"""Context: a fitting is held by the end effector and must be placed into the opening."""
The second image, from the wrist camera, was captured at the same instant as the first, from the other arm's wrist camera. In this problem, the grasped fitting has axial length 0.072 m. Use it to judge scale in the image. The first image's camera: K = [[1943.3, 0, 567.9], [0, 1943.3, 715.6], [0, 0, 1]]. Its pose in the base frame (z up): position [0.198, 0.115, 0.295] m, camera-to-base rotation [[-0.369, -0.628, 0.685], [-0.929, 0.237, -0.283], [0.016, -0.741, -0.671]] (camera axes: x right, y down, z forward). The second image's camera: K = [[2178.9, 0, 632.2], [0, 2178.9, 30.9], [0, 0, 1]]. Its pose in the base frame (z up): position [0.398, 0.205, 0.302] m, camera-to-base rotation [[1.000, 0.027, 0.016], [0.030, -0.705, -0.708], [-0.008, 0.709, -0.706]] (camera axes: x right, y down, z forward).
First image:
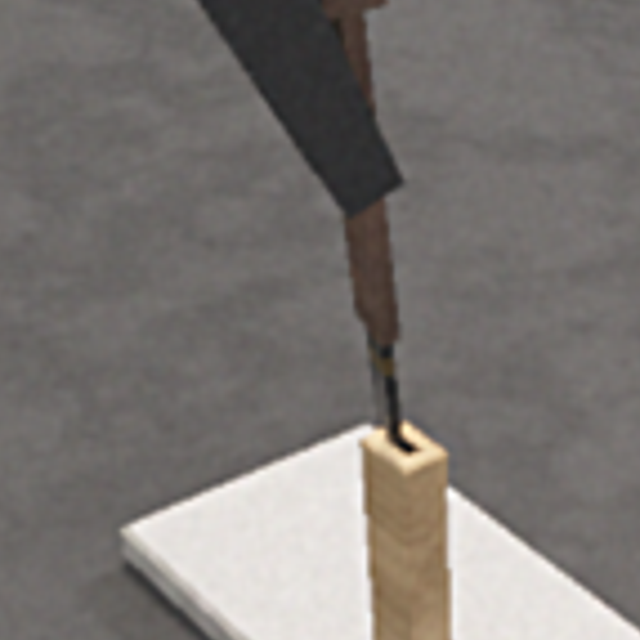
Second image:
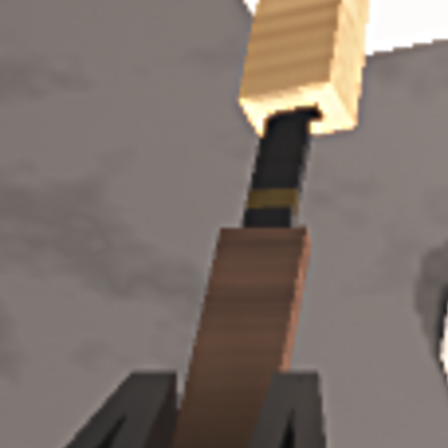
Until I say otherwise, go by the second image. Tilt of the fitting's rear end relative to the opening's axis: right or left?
Left

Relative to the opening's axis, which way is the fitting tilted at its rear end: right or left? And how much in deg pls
Left, 2 degrees

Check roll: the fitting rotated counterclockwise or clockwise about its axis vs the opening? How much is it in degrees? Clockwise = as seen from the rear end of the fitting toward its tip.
Unclear from this view: probably between 23 degrees clockwise and 6 degrees counterclockwise. I'd look again from closer, or from another side.

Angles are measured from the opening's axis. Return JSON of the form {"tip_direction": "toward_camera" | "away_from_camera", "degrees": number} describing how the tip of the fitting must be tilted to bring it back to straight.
{"tip_direction": "toward_camera", "degrees": 3}

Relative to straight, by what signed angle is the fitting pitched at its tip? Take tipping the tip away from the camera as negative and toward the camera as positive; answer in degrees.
-3°

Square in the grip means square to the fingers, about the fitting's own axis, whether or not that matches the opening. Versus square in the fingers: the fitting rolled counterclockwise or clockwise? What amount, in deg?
Hard to tell from this view: probably between 2 degrees clockwise and 27 degrees counterclockwise. I'd look again from closer, or from another side.

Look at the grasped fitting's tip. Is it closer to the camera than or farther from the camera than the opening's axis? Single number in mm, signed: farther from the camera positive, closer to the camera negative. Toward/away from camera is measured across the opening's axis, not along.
-1.3
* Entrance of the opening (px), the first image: [402, 444]
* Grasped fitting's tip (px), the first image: [390, 432]
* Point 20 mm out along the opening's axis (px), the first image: [394, 284]
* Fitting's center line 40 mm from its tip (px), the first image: [349, 91]
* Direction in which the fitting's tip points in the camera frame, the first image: [0.03, 0.72, 0.70]
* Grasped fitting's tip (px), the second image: [289, 122]
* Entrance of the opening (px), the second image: [296, 116]
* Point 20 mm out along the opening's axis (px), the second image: [267, 297]
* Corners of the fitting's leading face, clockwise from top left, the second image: [264, 117], [311, 116], [313, 128], [267, 129]
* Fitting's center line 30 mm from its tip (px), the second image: [234, 395]
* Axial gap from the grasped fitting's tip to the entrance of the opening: 2.0 mm
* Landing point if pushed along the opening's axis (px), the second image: [291, 105]
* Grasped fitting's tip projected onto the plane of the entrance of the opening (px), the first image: [391, 447]

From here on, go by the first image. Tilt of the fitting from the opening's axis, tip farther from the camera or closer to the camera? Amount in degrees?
Farther, 2 degrees

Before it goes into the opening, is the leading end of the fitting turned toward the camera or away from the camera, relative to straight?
away
